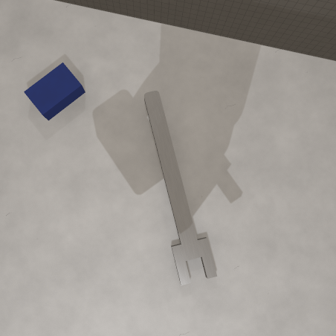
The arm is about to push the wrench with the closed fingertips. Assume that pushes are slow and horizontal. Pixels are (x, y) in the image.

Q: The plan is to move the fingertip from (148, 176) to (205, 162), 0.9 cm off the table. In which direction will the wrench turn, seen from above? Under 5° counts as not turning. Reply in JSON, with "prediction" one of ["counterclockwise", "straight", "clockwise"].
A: {"prediction": "clockwise"}
